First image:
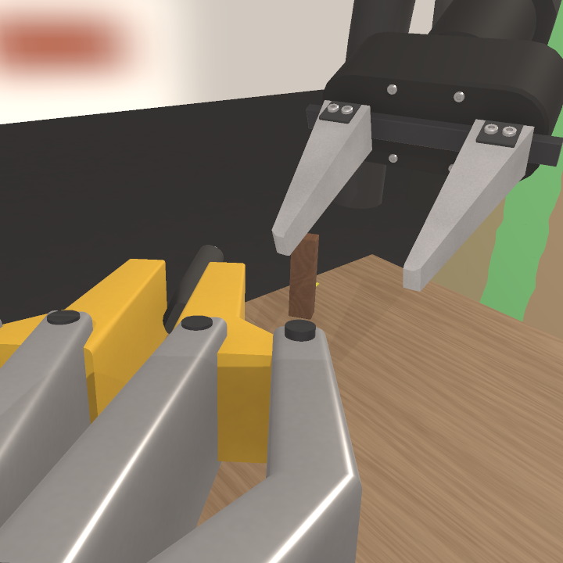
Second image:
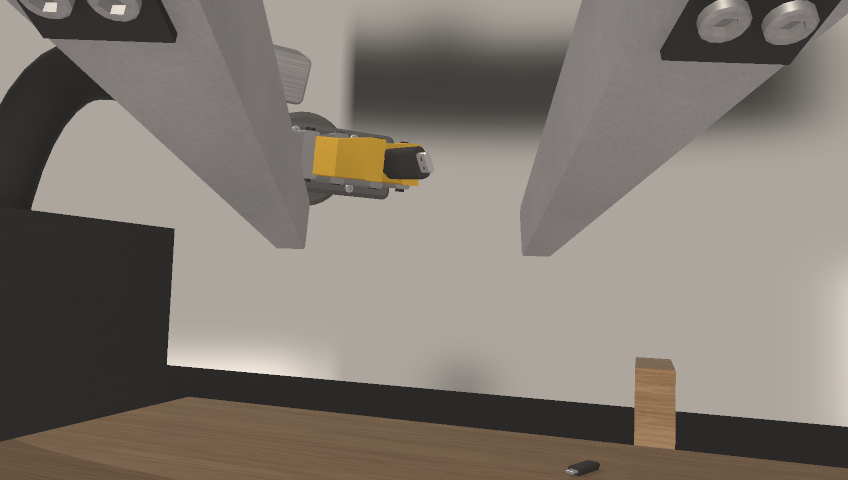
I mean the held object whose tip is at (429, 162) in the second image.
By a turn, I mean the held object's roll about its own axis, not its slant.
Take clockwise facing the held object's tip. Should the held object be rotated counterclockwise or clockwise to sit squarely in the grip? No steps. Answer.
Clockwise
